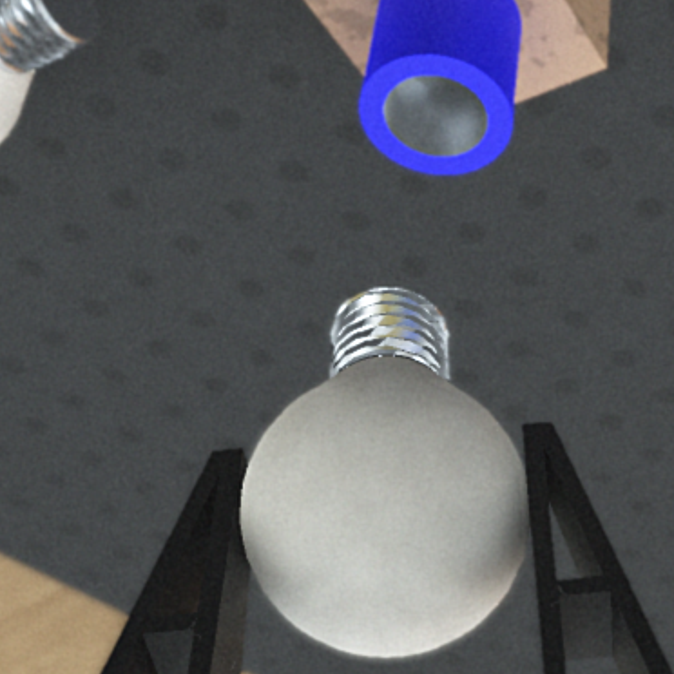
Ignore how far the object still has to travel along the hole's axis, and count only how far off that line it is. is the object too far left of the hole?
yes

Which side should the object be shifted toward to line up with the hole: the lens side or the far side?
the far side

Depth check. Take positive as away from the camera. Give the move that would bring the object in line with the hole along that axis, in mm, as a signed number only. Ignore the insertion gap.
+2.6

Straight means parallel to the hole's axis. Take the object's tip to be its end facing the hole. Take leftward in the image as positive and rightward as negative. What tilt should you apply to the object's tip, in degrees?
-5°

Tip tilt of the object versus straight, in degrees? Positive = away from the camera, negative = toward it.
+13°

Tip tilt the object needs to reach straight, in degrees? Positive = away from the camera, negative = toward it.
-13°
